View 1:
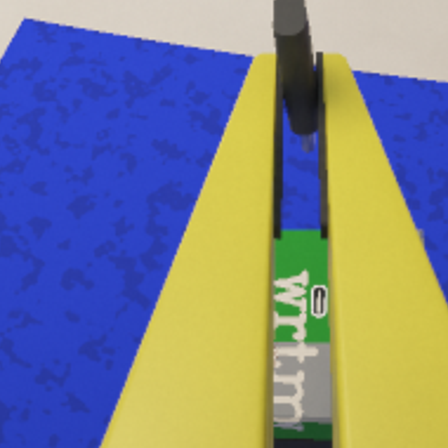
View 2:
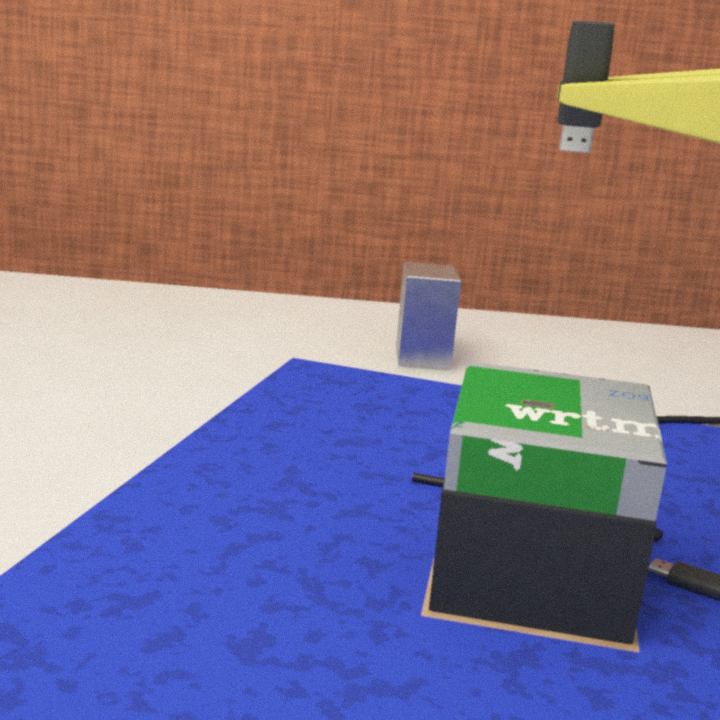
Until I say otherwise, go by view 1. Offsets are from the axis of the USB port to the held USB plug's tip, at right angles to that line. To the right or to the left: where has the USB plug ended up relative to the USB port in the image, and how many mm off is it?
To the left, 2 mm
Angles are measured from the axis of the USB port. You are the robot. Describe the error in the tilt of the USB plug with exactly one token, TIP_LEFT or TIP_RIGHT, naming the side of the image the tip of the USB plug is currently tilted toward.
TIP_RIGHT
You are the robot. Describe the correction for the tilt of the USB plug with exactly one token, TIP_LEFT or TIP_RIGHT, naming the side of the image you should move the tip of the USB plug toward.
TIP_LEFT
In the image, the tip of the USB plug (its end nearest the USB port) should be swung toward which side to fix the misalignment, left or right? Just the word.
left
